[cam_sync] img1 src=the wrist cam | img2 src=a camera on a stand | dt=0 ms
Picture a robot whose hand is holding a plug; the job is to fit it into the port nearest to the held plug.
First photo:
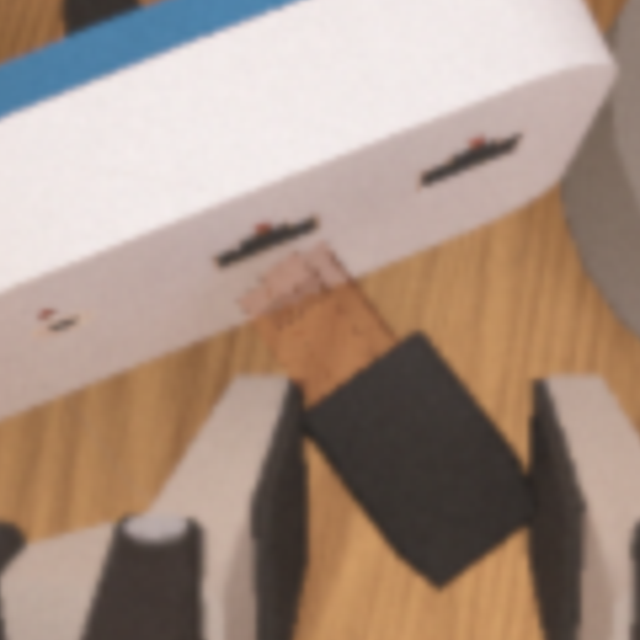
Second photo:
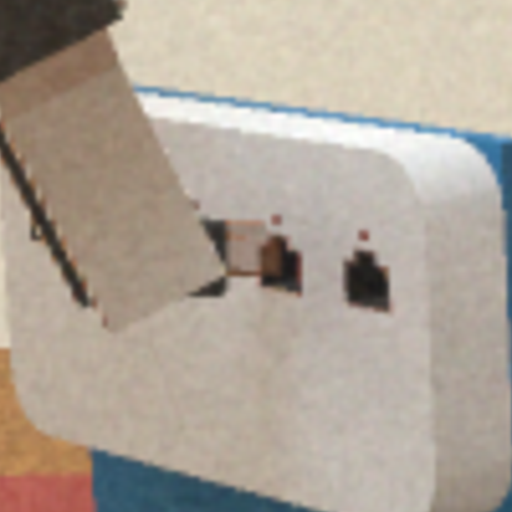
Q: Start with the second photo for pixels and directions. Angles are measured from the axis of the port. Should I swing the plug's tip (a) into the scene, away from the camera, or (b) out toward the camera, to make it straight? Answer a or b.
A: b
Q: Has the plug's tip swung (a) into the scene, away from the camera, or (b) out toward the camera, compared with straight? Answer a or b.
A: a
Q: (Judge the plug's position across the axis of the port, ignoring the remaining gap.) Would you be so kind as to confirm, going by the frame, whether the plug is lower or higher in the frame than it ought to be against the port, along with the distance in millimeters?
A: Higher, 4 mm
